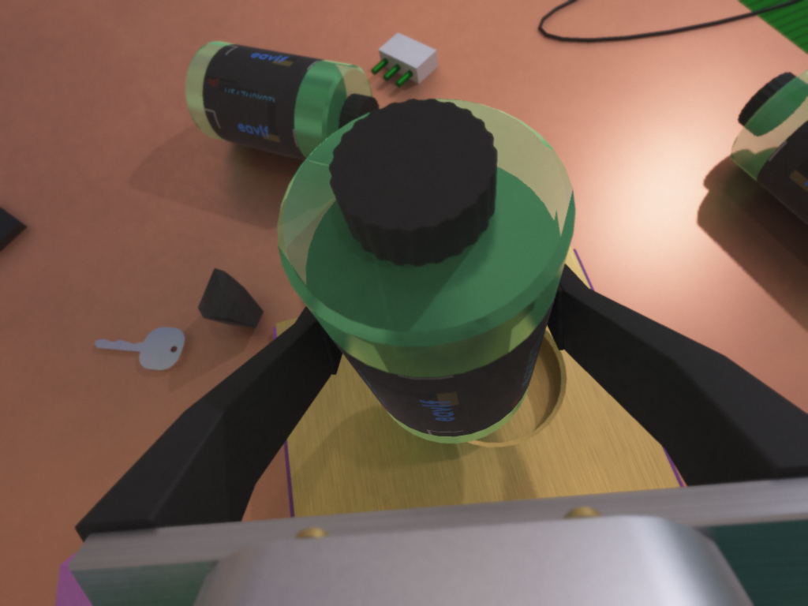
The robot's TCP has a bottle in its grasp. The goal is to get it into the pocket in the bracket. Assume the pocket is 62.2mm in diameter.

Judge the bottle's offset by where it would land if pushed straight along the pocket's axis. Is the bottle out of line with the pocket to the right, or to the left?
left
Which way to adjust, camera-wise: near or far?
Far.
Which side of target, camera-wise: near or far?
Near.
